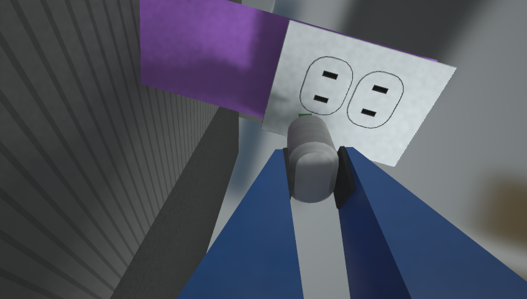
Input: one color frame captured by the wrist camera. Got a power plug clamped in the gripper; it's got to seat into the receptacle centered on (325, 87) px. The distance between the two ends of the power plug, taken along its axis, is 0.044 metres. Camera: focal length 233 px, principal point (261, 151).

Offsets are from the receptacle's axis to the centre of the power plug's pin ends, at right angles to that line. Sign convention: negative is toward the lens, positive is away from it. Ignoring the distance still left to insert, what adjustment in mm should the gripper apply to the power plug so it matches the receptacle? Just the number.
-12.8

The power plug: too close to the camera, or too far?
Too far

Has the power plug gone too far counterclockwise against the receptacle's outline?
Yes

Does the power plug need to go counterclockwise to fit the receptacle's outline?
No

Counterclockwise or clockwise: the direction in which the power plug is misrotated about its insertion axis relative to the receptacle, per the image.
counterclockwise

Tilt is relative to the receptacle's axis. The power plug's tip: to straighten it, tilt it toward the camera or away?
Away, by 3.0°.

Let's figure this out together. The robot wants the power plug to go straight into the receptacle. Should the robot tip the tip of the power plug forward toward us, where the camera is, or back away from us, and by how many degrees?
Back away from us, 3.0 degrees.

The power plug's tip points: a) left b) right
a

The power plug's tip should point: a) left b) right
b

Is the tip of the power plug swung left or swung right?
It's swung left.

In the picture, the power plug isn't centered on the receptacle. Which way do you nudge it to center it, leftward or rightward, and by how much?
Rightward, 14.8 mm

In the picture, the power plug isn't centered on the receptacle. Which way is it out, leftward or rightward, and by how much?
Leftward, 14.8 mm

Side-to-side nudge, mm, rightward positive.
14.8 mm
